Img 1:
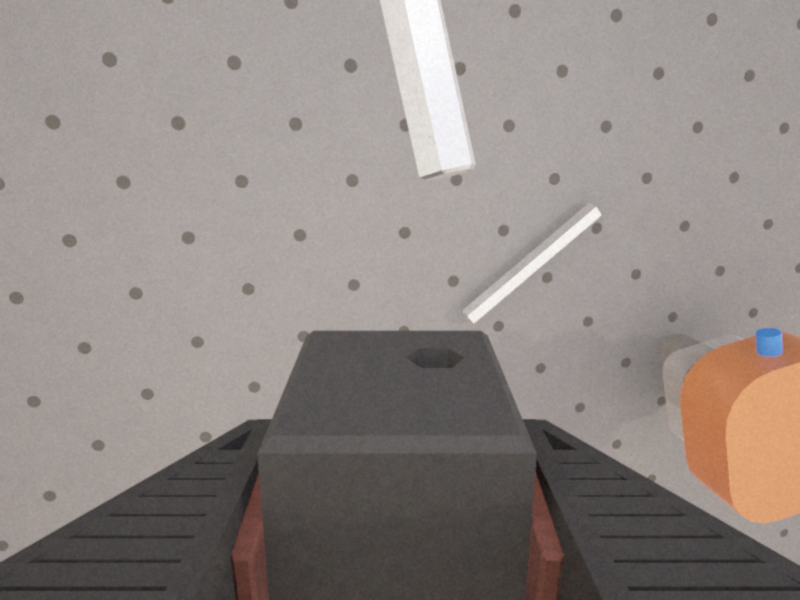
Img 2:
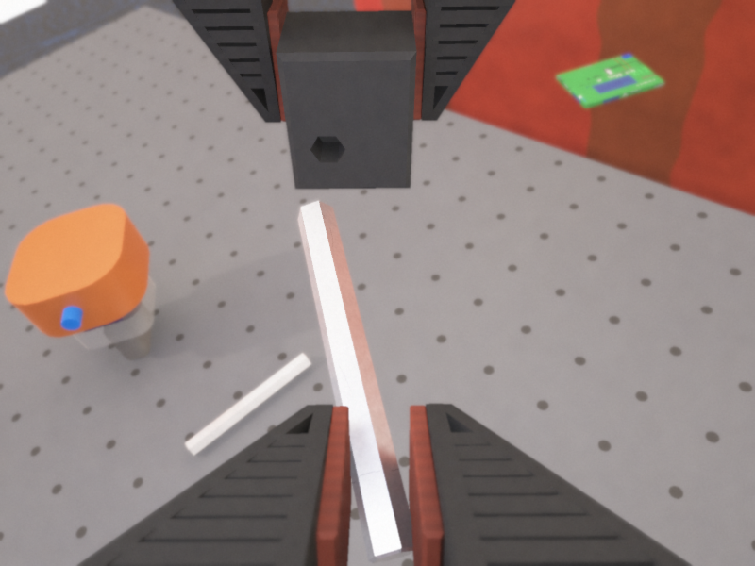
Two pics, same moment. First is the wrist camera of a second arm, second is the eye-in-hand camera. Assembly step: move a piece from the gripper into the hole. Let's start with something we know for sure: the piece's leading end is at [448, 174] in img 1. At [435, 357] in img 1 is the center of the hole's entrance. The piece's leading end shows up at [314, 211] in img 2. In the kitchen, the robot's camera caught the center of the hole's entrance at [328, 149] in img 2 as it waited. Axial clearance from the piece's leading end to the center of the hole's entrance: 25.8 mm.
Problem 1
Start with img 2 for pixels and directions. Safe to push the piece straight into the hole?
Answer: No. Swing the piece's tail end 15 degrees left and 9 degrees closer to the camera, pivoting on its leading end. Twist it 15 degrees clockwise, as seen from its tail end. Shift the piece 1 mm right and 2 mm farther from the camera. Then guide it straight in.
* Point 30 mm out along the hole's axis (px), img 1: [439, 139]
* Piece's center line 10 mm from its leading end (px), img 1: [431, 95]
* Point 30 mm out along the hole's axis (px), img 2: [319, 233]
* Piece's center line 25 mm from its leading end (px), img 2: [338, 316]
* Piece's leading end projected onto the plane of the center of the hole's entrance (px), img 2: [322, 141]
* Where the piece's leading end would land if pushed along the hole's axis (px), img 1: [444, 363]
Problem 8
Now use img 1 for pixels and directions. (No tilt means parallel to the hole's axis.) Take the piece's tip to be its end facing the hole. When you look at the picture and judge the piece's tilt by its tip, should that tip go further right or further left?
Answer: The tip should go further left.
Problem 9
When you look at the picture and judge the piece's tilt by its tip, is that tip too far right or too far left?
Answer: The tip is too far right.
